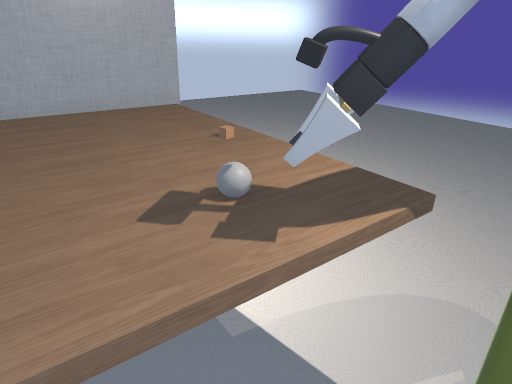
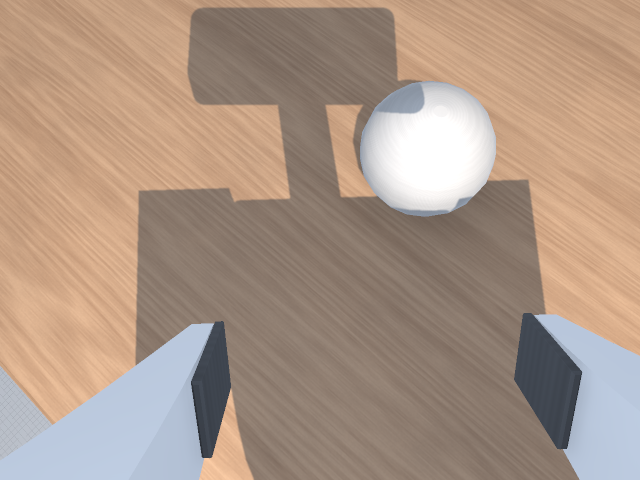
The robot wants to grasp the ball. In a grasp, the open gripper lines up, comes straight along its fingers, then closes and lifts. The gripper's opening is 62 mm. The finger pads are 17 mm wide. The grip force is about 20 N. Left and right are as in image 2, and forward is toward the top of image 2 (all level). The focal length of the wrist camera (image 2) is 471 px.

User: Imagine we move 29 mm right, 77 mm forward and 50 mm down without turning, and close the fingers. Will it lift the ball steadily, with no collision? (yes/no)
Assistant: yes
